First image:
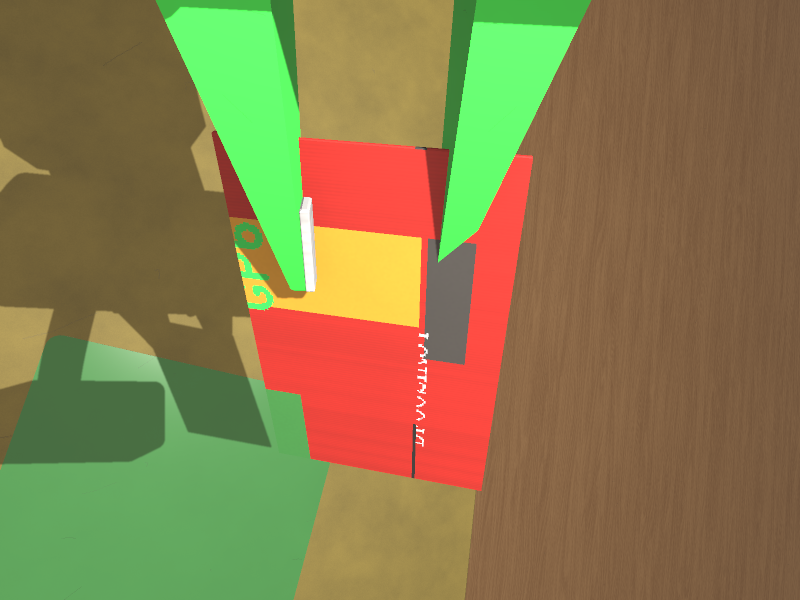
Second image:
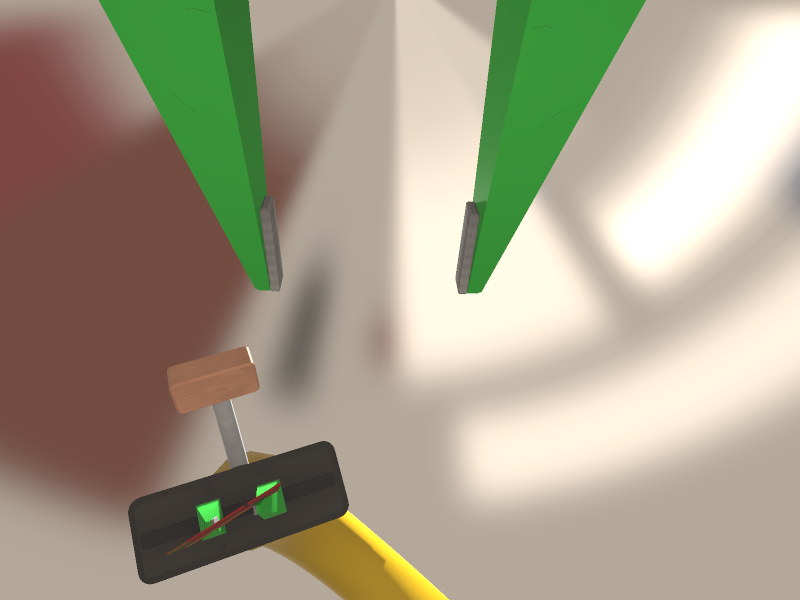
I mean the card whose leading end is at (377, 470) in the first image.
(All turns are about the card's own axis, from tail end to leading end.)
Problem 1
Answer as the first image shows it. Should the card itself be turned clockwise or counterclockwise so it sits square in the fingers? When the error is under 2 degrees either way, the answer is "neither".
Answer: Counterclockwise

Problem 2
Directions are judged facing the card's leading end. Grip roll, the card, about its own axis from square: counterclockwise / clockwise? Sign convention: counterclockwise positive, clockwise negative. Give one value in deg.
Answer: 15

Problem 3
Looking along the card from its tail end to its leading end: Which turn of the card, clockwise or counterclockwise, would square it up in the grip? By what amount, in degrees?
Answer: Counterclockwise, 15 degrees
